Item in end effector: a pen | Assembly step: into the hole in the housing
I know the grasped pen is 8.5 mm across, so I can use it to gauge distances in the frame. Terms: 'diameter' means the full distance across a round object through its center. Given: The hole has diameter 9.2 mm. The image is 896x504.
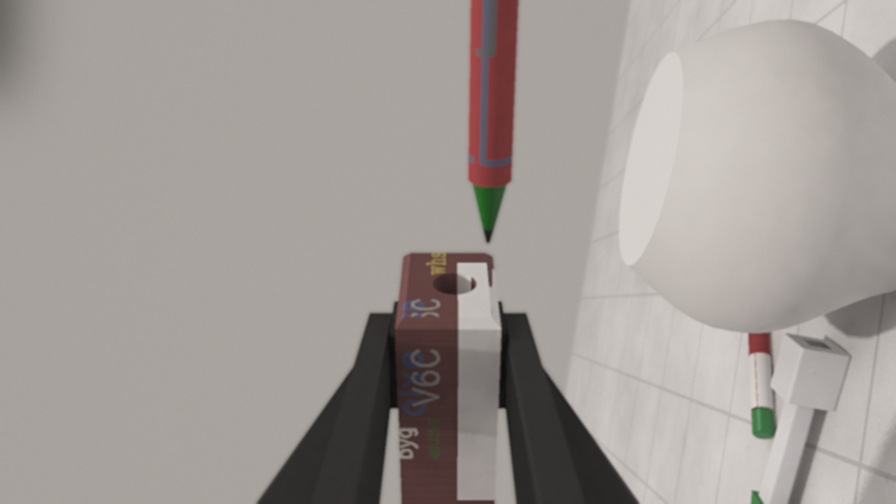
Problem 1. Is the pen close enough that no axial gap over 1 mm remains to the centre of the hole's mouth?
No
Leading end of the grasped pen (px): (488, 242)
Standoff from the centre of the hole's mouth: 9.9 mm
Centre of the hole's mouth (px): (454, 283)
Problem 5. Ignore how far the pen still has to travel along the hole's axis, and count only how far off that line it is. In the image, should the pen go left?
Yes
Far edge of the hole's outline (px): (455, 273)
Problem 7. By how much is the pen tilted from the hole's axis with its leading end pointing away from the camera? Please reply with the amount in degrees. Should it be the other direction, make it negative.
-1
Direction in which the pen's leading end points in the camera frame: [0.00, 0.90, 0.44]
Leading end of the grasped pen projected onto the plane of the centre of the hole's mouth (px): (486, 285)
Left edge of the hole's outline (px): (432, 283)
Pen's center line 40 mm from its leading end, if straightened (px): (493, 41)
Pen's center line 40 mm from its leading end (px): (493, 40)
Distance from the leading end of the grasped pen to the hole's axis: 6.7 mm
